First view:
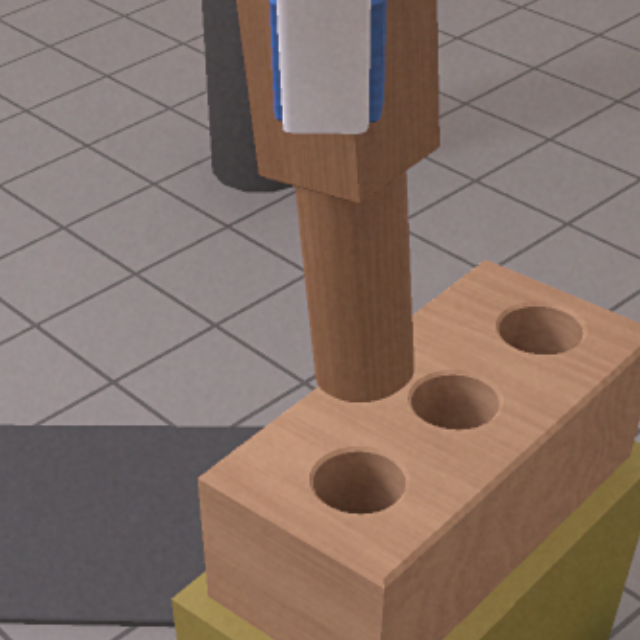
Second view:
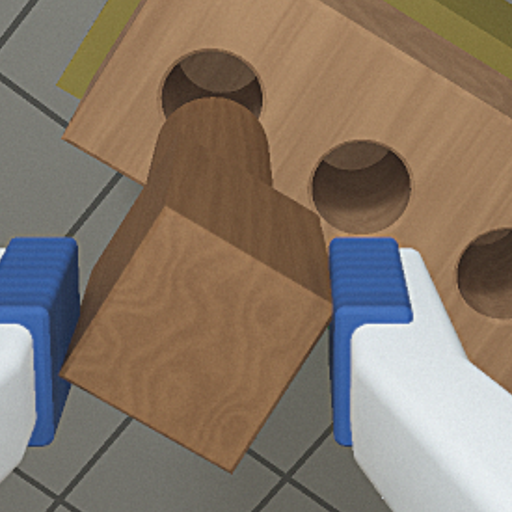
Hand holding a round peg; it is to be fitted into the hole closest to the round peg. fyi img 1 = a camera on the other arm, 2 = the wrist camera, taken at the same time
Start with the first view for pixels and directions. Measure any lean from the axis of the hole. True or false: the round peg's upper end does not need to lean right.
false
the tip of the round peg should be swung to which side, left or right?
left
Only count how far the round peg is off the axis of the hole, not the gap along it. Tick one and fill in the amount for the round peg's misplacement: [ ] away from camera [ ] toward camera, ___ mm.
Away from camera, 1.6 mm
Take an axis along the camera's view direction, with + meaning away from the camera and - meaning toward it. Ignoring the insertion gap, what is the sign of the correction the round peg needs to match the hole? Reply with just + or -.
-
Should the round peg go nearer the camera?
Yes
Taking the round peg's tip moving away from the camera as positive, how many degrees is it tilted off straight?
-3°
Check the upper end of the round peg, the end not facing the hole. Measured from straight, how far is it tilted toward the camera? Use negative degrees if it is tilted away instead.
-3°
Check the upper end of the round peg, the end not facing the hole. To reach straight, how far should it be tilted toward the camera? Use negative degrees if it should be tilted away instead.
3°
